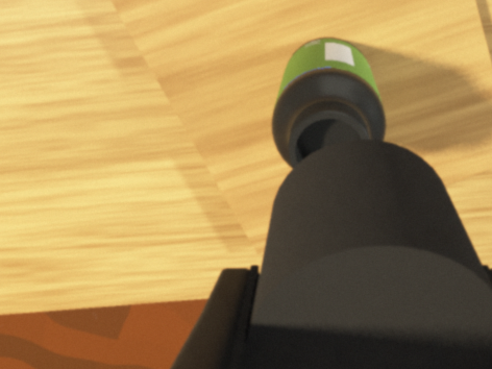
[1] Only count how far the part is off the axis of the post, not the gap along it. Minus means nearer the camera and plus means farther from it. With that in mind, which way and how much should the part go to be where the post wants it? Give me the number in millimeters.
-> +10 mm
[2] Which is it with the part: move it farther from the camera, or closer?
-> Move it farther from the camera, 10 mm.
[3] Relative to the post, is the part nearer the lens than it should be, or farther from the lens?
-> Nearer
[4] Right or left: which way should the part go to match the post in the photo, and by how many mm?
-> Left, 5 mm
